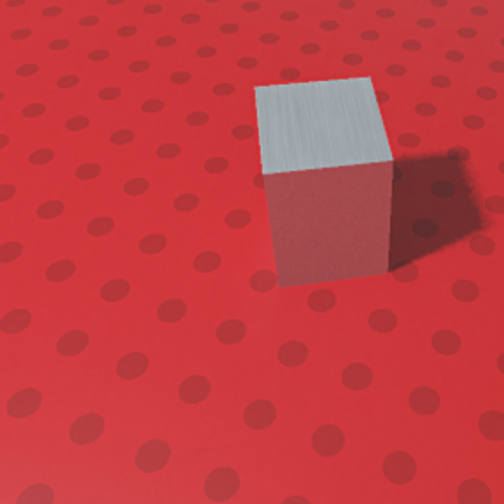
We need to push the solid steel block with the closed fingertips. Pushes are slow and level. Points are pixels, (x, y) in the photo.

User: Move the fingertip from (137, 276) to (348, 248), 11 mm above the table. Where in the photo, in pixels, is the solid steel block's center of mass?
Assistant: (323, 183)

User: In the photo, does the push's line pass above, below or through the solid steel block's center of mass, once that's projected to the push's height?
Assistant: Below it

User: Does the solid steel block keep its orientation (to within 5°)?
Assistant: No.
